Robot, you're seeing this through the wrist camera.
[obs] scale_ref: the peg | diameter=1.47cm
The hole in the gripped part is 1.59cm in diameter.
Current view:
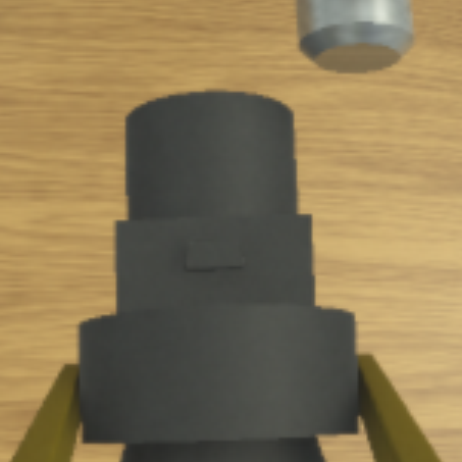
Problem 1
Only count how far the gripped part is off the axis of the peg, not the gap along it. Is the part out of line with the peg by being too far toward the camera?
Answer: No

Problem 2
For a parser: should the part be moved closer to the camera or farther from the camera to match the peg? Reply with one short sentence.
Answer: It should be moved closer to the camera.

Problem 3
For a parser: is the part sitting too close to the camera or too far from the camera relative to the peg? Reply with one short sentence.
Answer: It is too far from the camera.

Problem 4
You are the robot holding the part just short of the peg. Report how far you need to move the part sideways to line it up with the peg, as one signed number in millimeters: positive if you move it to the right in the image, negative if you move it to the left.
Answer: +20.0 mm

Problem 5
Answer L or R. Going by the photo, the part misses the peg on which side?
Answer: L
